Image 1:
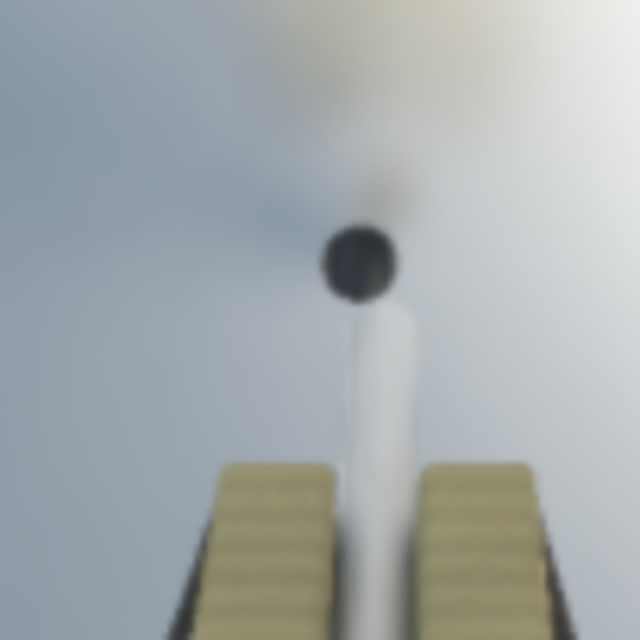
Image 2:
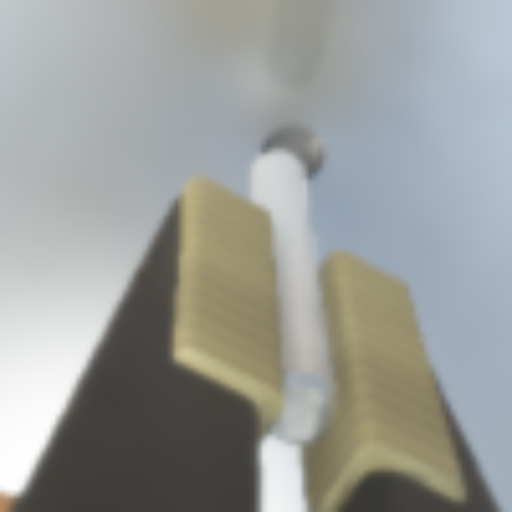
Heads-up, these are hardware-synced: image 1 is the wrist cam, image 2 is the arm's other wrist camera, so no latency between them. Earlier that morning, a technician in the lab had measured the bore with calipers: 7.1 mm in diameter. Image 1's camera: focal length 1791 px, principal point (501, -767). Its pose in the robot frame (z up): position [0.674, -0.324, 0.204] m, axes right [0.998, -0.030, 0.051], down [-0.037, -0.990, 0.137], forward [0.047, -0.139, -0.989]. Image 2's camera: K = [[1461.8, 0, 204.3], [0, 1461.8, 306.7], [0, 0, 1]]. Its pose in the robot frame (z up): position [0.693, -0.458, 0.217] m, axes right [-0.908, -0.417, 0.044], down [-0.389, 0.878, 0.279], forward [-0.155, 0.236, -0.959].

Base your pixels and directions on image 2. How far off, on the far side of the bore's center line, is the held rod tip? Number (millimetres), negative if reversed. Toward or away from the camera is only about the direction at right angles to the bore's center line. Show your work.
Image 2: tip at (277, 175), bore at (292, 155)
Image 1: tip at (382, 331), bore at (359, 263)
Let g be the gap along the axis, d the offset away from image 2's camera, and s the offset to the right in image 2
s ≈ -1.9 mm
In image 2 it looks 1.9 mm out along the axis: 0.31 g + 0.95 d + 0.02 s = 1.9
In image 1 it looks 4.9 mm out along the axis: 0.49 g - 0.7 d + 0.53 s = 4.9
Solving: g = 10.2 mm, d = -1.3 mm
=> -1.3
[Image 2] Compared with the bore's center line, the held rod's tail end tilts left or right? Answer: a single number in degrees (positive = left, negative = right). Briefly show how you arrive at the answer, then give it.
Tip at (277, 175)
50 mm back along its center line: (295, 393)
If it were straight, that would be at (295, 393)
The difference has a component of 0.0 px left
At about 13.49 px/mm, that's 0.0 / 13.49 = 0.0 mm
Its tail end leans asin(0.0 / 50) = 0° that way
=> 0
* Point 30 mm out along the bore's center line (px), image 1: (346, 492)
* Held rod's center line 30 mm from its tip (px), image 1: (374, 594)
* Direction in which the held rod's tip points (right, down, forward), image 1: [-0.05, 0.01, 1.00]
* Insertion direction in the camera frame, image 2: [0.02, -0.41, 0.91]
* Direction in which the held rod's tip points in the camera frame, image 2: [0.02, -0.41, 0.91]
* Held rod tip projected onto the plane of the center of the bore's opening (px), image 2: (274, 146)
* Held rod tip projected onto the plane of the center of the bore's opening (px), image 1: (385, 263)
